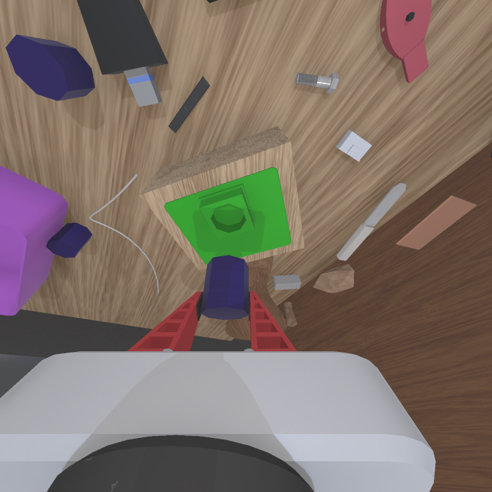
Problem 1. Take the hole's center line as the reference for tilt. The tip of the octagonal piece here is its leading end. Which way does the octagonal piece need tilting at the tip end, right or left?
Left

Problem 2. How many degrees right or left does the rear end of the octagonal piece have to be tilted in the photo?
3° right.

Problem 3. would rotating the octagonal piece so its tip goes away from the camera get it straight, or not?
yes

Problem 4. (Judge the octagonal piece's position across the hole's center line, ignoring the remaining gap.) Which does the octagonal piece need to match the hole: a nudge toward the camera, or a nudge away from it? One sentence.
It needs a nudge toward the camera.

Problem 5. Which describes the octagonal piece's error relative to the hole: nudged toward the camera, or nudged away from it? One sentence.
It's nudged away from the camera.
